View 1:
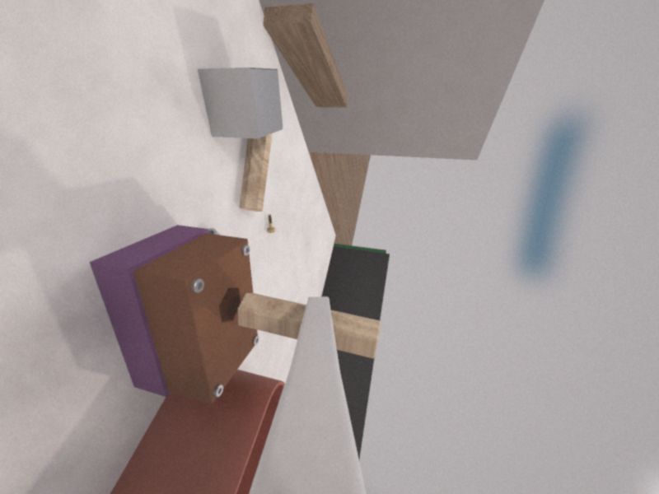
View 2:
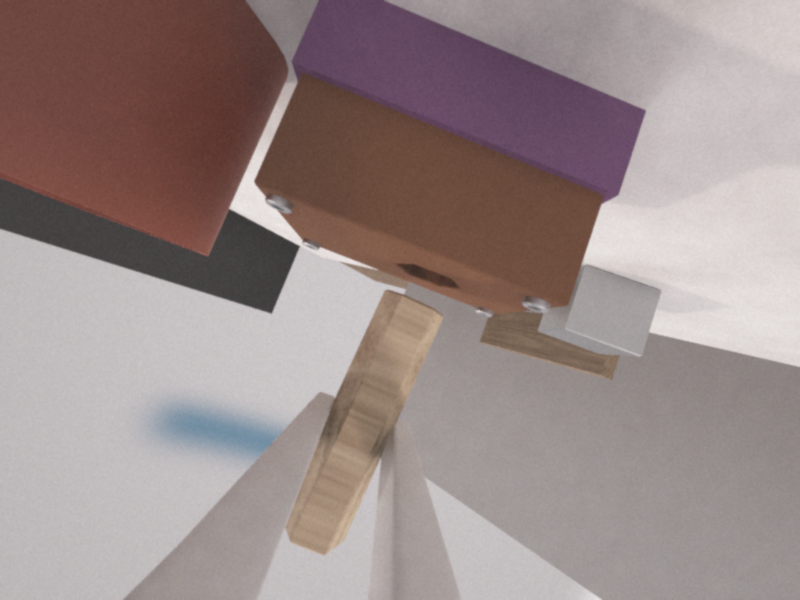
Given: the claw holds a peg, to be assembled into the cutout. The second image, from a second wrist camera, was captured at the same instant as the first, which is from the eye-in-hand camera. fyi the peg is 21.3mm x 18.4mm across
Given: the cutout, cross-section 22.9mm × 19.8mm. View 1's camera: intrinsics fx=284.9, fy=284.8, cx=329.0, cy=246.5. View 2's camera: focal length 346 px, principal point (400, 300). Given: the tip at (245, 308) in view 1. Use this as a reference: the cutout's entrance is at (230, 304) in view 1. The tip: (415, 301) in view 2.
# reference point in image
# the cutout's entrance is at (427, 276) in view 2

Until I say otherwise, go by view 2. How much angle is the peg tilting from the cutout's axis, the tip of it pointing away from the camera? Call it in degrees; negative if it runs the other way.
-1

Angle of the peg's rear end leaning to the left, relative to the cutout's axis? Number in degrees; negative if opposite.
+4

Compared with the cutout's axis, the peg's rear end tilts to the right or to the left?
left

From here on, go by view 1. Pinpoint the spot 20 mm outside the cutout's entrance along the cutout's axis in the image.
(261, 310)

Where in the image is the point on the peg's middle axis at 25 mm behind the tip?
(284, 317)

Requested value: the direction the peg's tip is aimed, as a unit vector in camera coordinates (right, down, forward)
[-0.97, -0.17, 0.19]

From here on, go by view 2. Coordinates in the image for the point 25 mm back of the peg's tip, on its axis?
(383, 372)

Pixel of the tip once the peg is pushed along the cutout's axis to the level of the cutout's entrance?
(425, 275)

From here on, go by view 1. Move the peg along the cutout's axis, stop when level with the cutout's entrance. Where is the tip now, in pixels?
(231, 305)
